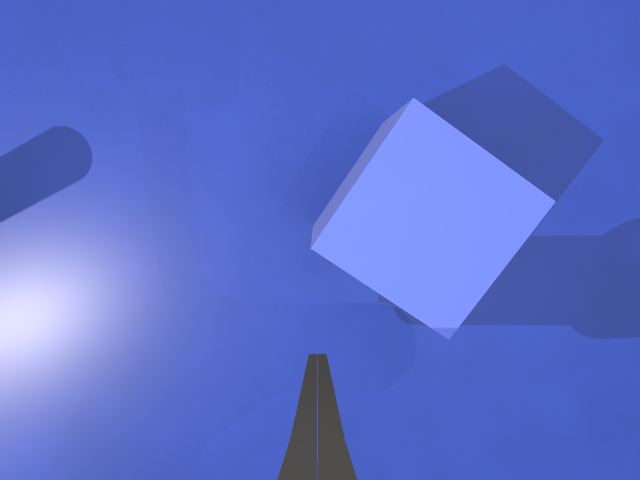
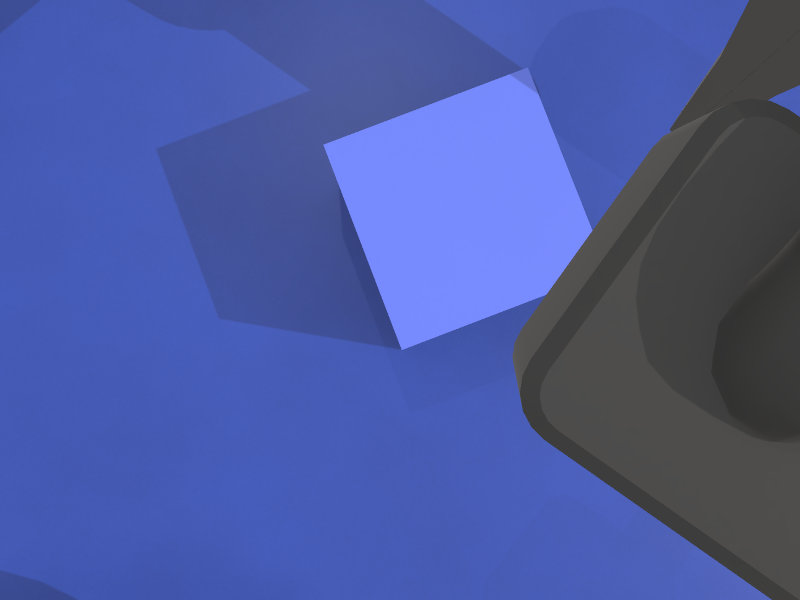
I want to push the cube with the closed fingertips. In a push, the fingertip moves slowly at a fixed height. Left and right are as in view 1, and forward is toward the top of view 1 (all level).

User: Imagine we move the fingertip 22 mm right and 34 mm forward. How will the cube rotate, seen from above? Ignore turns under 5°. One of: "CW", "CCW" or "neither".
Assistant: neither
